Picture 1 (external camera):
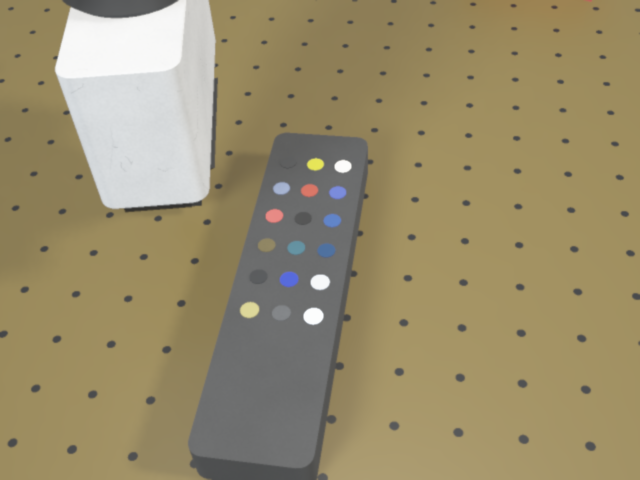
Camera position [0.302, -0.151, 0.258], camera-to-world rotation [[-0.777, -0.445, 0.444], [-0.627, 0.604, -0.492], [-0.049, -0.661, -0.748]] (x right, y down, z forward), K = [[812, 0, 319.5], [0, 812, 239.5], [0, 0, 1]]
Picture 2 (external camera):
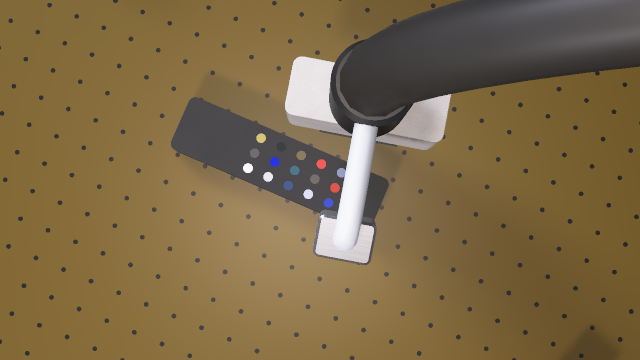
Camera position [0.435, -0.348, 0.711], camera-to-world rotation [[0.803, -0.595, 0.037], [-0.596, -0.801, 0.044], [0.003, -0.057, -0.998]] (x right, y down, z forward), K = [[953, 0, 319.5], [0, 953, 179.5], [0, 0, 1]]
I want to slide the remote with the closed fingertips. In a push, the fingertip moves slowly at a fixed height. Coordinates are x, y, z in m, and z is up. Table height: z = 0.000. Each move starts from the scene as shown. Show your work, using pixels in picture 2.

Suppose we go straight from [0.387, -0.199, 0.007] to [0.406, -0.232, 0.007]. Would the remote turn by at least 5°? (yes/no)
Center of mass: [280, 164]
Path: [145, 112] to [192, 132]
Looking along the push, its line passes 0.003 m right of the center of mass.
That leaves almost no lever to turn it.
Answer: no

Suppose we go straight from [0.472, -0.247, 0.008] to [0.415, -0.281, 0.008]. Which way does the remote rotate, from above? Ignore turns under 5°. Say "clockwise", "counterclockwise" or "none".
Center of mass: [280, 164]
Path: [276, 95] to [240, 177]
Looking along the push, its line passes 0.023 m right of the center of mass.
Pushing on the right turns it counterclockwise.
Answer: counterclockwise

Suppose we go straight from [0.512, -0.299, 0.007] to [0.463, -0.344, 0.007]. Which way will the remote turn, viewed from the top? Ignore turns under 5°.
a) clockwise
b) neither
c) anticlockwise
Center of mass: [280, 164]
Path: [360, 119] to [343, 207]
Looking along the push, its line passes 0.052 m left of the center of mass.
Pushing on the left turns it clockwise.
Answer: a

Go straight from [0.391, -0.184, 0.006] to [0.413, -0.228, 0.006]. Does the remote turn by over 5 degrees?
Center of mass: [280, 164]
Path: [138, 92] to [197, 122]
The line of the push goes through the center of mass.
That leaves almost no lever to turn it.
Answer: No.
